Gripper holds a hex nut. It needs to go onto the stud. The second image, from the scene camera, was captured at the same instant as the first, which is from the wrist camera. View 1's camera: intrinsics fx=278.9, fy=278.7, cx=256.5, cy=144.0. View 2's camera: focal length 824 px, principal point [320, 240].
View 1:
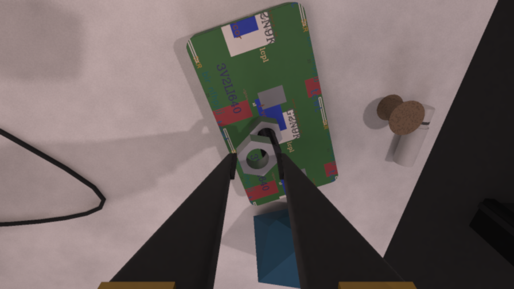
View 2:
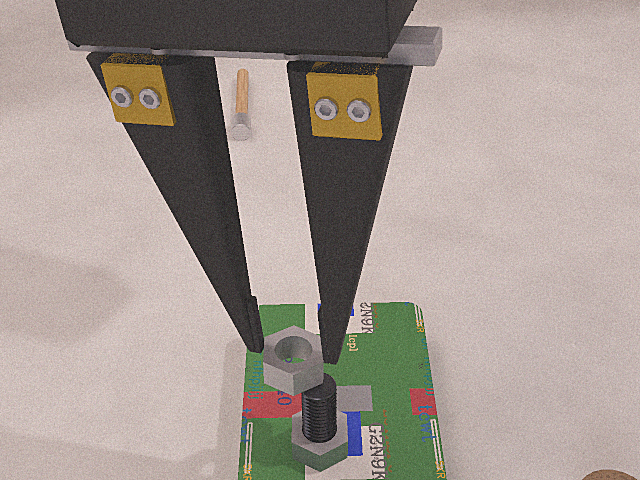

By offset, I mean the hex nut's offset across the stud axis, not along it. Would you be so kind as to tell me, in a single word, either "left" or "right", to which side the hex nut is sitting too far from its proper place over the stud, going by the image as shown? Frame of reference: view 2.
left
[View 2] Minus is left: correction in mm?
8 mm
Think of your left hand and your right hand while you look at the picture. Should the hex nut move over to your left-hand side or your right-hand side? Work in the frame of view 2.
It should move over to the right-hand side.
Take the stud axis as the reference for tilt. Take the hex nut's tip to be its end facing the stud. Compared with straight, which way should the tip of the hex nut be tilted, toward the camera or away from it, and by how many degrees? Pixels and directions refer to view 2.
Away from the camera, 4°
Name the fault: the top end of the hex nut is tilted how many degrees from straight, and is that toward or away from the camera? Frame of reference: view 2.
4 degrees away from the camera
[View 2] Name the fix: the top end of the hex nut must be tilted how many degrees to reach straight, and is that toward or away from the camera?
4 degrees toward the camera
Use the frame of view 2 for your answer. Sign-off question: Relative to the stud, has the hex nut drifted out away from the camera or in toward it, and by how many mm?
Out away from the camera, 6 mm
